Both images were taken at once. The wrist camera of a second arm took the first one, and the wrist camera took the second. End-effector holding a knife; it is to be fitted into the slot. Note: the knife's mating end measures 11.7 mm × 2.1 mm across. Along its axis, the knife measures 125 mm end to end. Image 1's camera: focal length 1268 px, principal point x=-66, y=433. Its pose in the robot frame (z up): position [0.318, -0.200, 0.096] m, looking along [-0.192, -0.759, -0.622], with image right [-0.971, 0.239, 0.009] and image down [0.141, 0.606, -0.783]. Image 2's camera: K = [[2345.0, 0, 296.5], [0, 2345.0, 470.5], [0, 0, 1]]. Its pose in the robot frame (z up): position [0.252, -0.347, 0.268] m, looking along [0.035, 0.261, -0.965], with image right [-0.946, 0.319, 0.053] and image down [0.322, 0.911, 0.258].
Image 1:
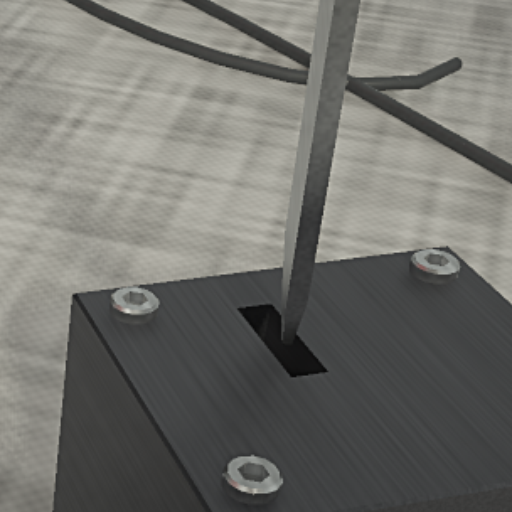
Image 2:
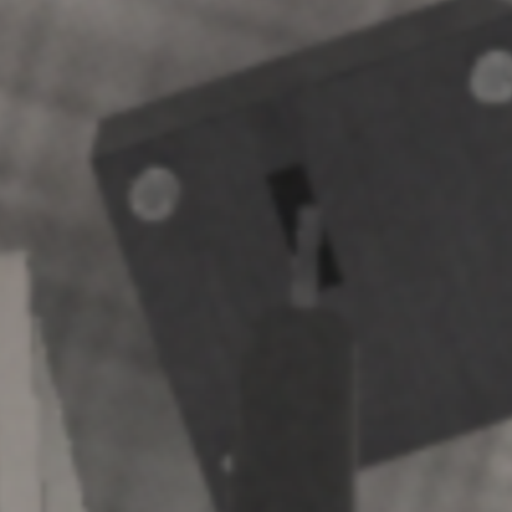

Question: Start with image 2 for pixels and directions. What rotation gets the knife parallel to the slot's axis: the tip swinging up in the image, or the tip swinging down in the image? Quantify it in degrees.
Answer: 8 degrees down
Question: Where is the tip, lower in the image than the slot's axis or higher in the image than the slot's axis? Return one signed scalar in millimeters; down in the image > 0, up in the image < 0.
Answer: 0.4
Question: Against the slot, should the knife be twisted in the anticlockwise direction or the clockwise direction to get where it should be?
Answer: anticlockwise
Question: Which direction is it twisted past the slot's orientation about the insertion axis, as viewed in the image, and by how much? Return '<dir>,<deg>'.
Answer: clockwise,24
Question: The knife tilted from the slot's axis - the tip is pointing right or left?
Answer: right
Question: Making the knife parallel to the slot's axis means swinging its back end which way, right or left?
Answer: right
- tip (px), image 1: x=286, y=323
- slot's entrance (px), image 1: x=280, y=339
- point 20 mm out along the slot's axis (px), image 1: x=316, y=175
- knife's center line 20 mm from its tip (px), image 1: x=311, y=171
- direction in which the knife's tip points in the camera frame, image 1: [0.08, 0.69, 0.72]
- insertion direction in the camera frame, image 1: [-0.01, 0.78, 0.62]
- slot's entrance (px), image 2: x=304, y=229
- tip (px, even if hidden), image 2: x=306, y=237
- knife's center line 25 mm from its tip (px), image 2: x=301, y=315
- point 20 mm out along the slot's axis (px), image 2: x=315, y=261
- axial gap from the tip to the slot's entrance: 2.3 mm
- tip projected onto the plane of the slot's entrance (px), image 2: x=305, y=233
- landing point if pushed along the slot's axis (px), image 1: x=282, y=341
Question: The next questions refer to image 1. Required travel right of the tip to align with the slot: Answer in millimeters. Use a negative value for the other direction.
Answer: -0.2
